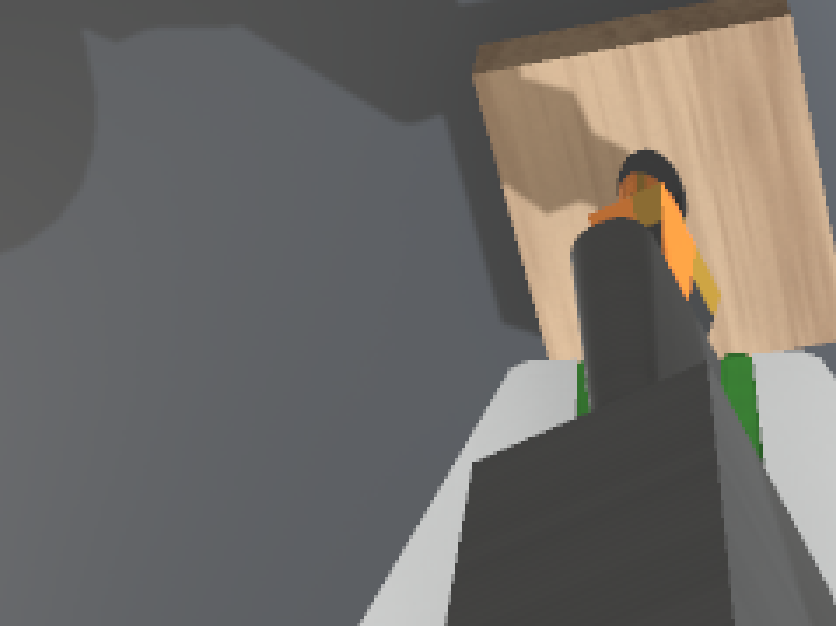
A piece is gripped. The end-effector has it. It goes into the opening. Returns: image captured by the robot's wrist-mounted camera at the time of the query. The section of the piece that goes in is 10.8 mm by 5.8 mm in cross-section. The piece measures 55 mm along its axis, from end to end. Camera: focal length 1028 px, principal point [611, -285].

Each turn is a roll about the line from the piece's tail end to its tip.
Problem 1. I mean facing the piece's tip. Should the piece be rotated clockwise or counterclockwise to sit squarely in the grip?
counterclockwise
